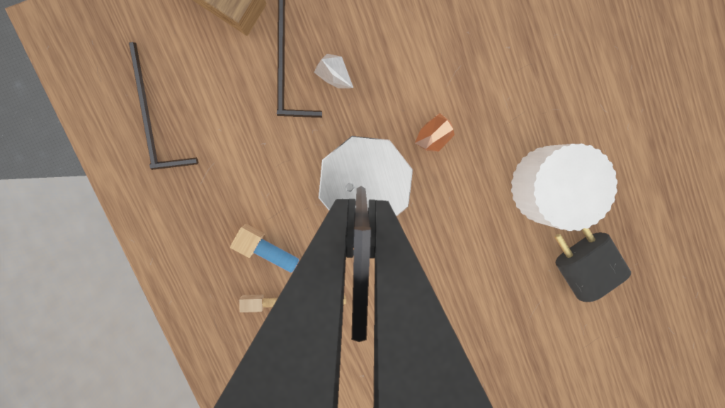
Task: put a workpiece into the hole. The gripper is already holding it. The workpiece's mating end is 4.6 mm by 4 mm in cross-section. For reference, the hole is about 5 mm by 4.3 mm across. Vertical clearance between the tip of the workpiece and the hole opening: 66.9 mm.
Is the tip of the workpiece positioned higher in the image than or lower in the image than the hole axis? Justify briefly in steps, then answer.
Tip at (361, 190), hole at (350, 187)
Gap along the axis ≈ 66.9 mm
Pushed straight in, it lands at (352, 183)
Its miss has a component of 3.9 px toward the top of the picture
Scale that way ≈ 1.62 px/mm
Offset = 3.9 / 1.62 = 2.4 mm
Answer: higher
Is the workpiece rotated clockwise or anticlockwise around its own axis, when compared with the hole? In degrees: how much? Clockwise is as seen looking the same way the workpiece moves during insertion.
Can't tell exactly from this view: somewhere between 37 degrees clockwise and 6 degrees clockwise. I'd look again from closer, or from another side.
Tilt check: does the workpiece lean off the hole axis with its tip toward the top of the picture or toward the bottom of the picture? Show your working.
Tip at (361, 190)
50 mm back along its center line: (361, 214)
If it were straight, that would be at (372, 201)
The difference has a component of 12.8 px toward the bottom of the picture
At about 3.1 px/mm, that's 12.8 / 3.1 = 4.1 mm
Its rear end leans asin(4.1 / 50) = 5° that way, so its tip points toward the top of the picture
Answer: up
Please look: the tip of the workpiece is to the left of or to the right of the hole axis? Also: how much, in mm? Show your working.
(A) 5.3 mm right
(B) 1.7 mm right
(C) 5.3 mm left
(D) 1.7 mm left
Tip at (361, 190), hole at (350, 187)
Gap along the axis ≈ 66.9 mm
Pushed straight in, it lands at (352, 183)
Its miss has a component of 2.7 px to the right
Scale that way ≈ 1.62 px/mm
Offset = 2.7 / 1.62 = 1.7 mm
Answer: B
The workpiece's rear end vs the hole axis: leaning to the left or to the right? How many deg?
left, 4 degrees
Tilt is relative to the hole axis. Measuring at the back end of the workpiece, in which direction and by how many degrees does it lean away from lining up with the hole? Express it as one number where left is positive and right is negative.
+4°
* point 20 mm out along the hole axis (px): (351, 189)
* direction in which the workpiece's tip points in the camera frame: [-0.01, -0.18, 0.98]
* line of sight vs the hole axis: 4 degrees
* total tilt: 6 degrees
